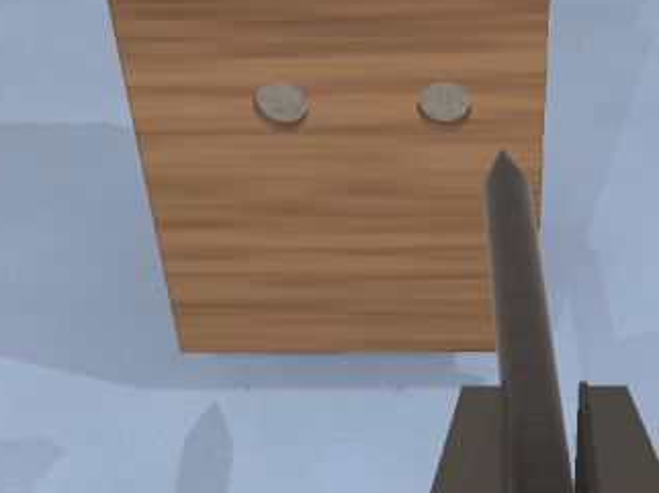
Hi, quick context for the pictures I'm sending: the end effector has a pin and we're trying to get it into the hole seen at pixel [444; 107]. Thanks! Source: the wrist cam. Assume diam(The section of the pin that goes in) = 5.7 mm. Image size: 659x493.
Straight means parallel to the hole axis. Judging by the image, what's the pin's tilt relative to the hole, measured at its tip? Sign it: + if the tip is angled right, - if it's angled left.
-2°

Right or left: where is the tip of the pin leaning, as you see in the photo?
left

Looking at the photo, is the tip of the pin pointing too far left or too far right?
It's pointing too far left.

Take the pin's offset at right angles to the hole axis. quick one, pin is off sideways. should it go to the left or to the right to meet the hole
to the left

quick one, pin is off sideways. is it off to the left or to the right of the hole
to the right

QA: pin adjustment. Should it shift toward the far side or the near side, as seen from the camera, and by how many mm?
Far side, 2.5 mm

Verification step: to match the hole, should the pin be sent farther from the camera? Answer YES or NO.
YES

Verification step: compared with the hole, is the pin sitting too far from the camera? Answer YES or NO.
NO
